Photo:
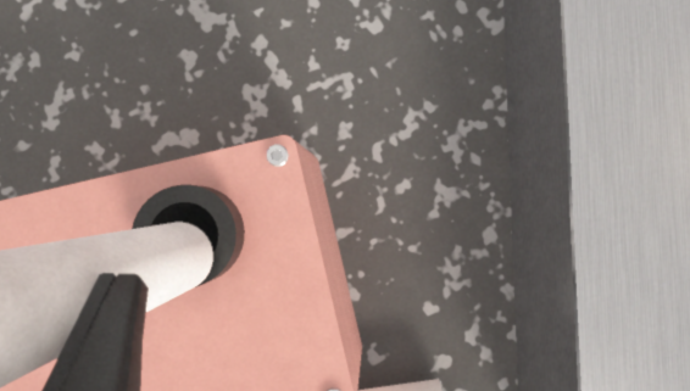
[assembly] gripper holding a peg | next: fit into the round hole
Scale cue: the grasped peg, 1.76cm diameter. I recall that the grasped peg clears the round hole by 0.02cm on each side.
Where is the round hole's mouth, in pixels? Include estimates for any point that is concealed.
(183, 236)

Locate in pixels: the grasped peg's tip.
(178, 256)

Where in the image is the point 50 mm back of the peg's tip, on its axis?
(23, 307)

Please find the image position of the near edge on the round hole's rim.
(217, 228)

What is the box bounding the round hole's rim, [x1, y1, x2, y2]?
[148, 202, 218, 270]

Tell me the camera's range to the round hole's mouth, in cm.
13.1 cm

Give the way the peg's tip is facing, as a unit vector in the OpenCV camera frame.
[-0.03, 0.03, 1.00]

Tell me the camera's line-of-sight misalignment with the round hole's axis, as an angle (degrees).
23°

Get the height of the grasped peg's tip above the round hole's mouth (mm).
3 mm

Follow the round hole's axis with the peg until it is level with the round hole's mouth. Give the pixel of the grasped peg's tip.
(182, 255)

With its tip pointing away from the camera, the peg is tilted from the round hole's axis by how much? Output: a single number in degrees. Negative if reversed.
-1

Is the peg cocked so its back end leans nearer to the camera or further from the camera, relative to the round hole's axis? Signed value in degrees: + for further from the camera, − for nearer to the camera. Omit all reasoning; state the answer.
1

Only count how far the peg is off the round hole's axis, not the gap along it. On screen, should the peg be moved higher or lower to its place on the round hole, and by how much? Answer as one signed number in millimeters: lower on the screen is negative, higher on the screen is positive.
+5 mm

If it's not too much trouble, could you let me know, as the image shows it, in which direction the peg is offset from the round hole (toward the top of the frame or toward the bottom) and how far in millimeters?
Toward the bottom of the frame, 5 mm

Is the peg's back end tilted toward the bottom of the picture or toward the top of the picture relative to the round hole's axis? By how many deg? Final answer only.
down, 2°

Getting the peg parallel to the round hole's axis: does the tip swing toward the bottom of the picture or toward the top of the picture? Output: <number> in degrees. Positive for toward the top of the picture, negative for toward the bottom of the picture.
-2

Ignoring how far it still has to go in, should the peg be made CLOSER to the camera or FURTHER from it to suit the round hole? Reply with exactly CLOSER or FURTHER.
CLOSER
